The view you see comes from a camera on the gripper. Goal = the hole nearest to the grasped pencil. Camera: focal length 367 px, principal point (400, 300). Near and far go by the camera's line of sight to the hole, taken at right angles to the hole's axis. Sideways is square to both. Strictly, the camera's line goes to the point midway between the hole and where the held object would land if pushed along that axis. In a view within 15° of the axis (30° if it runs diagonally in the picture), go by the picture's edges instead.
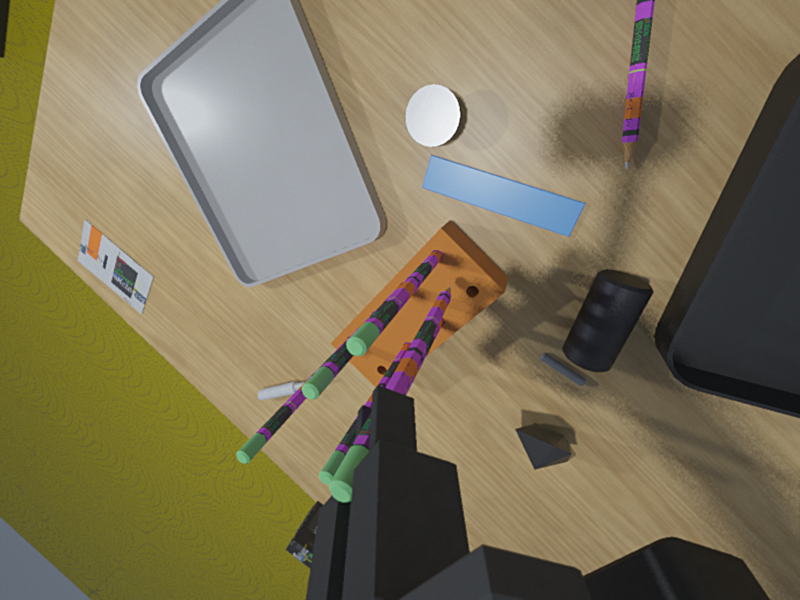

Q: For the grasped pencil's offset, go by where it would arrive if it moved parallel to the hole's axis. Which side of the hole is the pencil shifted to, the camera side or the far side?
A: The camera side, 2.4 mm.
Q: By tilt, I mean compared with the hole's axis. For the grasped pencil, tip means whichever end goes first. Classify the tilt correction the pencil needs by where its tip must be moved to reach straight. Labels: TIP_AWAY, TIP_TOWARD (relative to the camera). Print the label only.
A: TIP_AWAY
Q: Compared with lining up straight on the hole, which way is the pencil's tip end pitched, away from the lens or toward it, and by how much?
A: Toward the lens, 2°
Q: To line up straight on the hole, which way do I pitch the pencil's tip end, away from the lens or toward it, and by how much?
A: Away from the lens, 2°
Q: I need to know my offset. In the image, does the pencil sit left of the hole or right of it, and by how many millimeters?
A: Left of it, 12.8 mm
